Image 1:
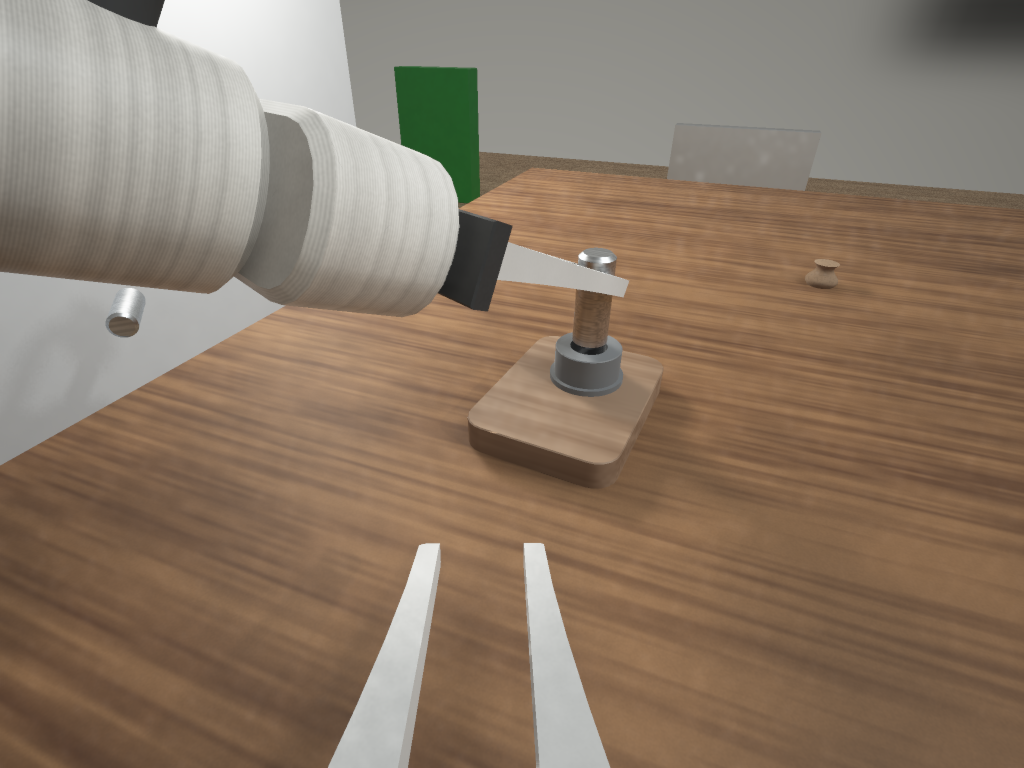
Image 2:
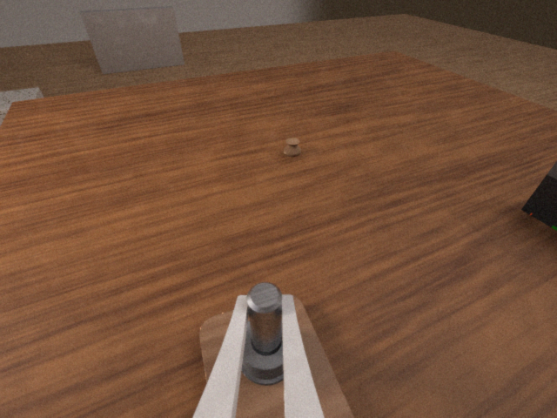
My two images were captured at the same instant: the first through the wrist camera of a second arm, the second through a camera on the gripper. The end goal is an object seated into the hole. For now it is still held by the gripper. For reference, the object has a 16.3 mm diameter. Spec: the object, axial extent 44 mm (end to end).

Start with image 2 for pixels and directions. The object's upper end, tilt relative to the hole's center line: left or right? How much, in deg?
0.0 degrees
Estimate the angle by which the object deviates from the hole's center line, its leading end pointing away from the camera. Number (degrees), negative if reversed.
0.0
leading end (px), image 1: [589, 342]
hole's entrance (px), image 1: [588, 345]
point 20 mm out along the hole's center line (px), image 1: [592, 306]
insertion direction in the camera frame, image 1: [-0.01, 0.84, 0.54]
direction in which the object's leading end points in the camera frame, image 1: [-0.01, 0.84, 0.54]
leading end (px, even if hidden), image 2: [266, 338]
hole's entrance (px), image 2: [266, 339]
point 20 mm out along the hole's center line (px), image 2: [265, 321]
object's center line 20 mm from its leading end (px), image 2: [265, 320]
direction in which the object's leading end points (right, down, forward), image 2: [-0.01, 0.75, 0.66]
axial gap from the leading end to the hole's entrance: 2 mm
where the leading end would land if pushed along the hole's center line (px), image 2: [266, 339]
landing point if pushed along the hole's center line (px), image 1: [589, 345]
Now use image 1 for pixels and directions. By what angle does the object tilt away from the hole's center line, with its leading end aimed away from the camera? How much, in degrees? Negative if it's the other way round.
0.0
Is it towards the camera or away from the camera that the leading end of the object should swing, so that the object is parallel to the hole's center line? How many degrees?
0.0 degrees
